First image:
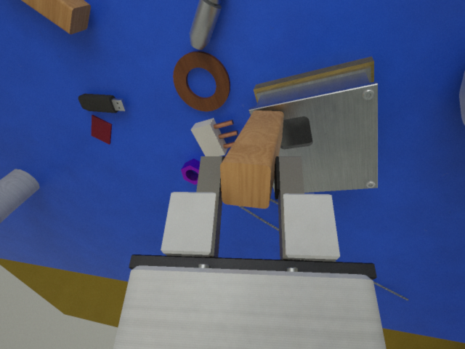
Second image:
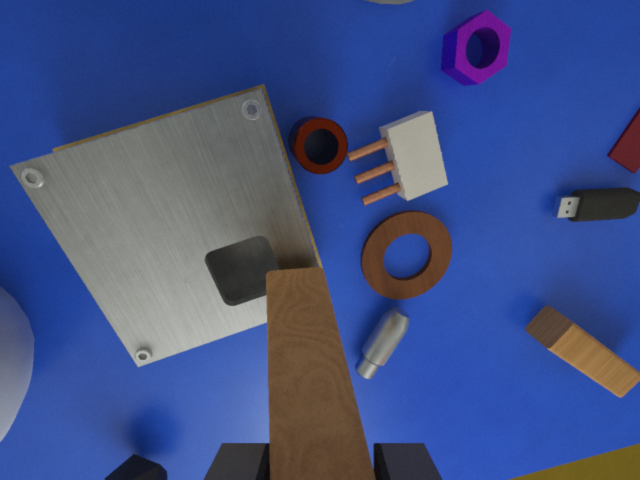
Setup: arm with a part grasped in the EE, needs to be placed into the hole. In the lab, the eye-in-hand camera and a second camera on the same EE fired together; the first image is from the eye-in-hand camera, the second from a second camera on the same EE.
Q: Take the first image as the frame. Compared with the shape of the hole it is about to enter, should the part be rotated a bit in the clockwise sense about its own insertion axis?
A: No
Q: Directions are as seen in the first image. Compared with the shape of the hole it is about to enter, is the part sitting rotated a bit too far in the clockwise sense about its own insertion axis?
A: Yes
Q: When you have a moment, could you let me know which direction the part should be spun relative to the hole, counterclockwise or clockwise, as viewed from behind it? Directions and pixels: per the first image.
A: Counterclockwise
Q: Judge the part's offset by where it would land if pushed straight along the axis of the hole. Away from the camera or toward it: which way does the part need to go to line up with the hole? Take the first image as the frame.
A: away
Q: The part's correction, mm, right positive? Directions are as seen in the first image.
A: 20.4 mm
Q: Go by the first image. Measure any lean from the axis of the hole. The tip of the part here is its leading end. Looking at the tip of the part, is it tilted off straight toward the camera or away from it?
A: Away
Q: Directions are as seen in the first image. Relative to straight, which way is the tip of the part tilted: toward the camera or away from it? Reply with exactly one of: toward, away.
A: away
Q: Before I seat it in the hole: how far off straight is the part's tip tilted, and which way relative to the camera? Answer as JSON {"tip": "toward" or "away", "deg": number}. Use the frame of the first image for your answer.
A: {"tip": "away", "deg": 12}
